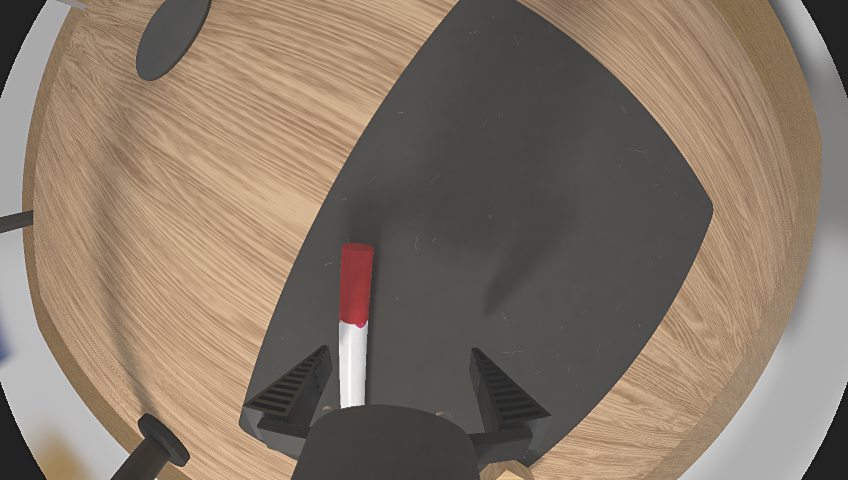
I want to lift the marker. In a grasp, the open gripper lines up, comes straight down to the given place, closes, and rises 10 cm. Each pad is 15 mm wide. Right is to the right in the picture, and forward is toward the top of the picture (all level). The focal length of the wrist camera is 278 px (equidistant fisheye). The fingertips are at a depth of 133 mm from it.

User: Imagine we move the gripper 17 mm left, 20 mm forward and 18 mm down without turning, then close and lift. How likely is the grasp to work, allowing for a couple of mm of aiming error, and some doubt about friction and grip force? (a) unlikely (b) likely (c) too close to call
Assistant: b

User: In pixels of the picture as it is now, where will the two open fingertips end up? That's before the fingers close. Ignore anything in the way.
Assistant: (307, 308) and (435, 312)
